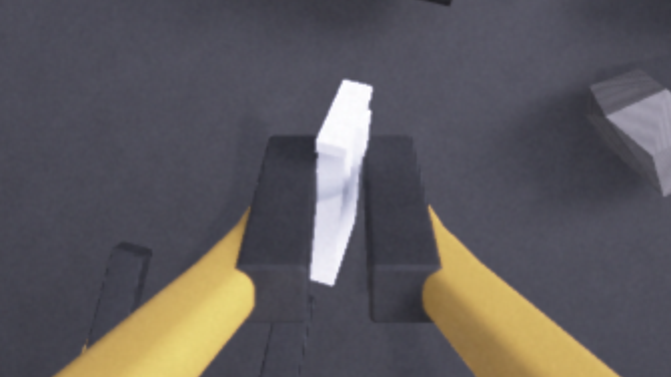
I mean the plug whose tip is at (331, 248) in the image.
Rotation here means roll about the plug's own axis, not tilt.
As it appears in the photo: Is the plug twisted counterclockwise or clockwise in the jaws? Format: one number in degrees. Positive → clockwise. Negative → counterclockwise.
15
